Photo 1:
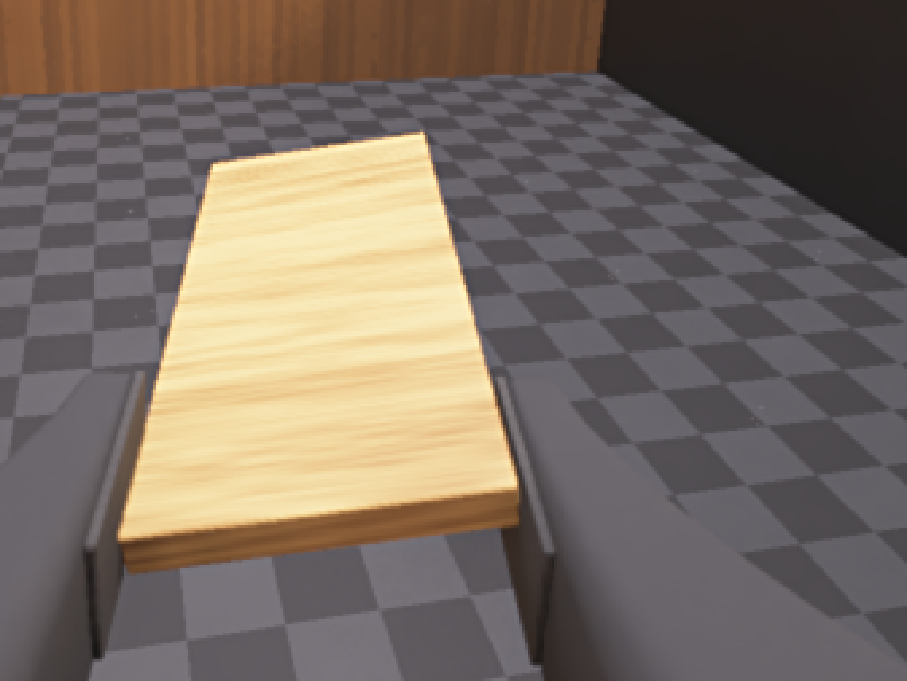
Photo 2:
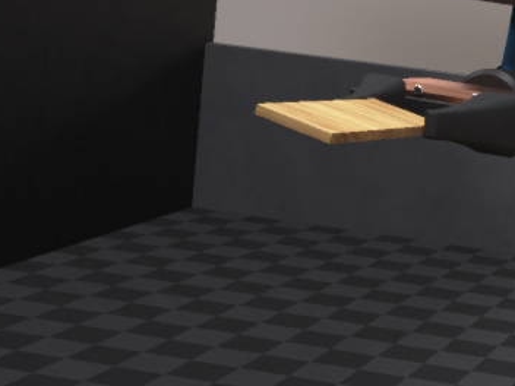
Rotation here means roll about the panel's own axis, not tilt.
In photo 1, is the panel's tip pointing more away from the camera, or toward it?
away
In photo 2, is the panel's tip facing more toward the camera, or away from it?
toward
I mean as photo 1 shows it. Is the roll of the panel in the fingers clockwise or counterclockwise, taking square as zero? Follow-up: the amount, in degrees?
counterclockwise, 10 degrees
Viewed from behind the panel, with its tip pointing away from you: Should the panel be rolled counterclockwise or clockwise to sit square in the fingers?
clockwise
